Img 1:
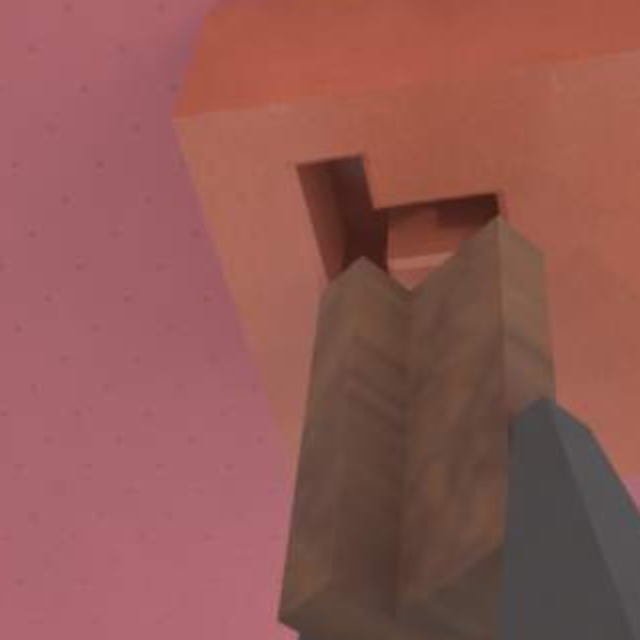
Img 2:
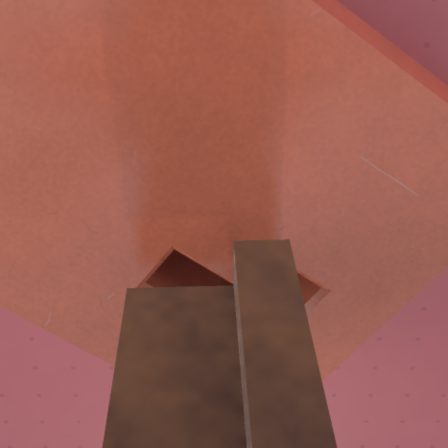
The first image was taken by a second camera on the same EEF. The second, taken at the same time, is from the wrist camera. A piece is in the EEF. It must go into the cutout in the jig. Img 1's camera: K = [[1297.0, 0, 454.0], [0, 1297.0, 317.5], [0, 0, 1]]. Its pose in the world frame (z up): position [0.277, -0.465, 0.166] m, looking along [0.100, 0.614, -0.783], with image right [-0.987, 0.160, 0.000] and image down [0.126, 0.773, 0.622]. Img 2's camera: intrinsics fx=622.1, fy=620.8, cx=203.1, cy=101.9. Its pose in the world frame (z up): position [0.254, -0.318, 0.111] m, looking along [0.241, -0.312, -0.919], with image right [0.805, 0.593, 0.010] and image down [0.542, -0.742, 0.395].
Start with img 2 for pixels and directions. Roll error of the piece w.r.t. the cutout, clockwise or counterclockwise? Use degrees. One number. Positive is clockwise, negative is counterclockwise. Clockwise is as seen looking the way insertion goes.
-38
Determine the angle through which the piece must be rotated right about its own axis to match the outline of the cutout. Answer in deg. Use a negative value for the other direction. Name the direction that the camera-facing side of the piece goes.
+38
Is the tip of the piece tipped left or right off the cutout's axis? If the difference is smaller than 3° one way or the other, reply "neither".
neither
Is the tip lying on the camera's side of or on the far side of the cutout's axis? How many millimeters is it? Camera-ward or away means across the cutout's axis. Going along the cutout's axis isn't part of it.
camera's side, 6.3 mm
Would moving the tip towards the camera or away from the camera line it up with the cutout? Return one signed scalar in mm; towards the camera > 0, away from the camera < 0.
-6.3
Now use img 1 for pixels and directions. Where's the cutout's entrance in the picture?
x=408, y=236
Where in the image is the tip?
x=453, y=289
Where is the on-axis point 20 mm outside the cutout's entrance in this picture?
x=403, y=335
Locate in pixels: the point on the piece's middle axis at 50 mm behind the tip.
x=453, y=610
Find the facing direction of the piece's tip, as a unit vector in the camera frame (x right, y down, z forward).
[0.00, -0.62, 0.78]
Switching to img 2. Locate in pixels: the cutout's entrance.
x=219, y=304
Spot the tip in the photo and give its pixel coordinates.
x=207, y=306
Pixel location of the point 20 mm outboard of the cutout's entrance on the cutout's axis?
x=224, y=407
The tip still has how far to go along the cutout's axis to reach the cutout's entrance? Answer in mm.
7.5 mm
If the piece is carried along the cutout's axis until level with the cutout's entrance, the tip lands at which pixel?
x=207, y=274
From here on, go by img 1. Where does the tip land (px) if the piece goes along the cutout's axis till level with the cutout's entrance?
x=454, y=254
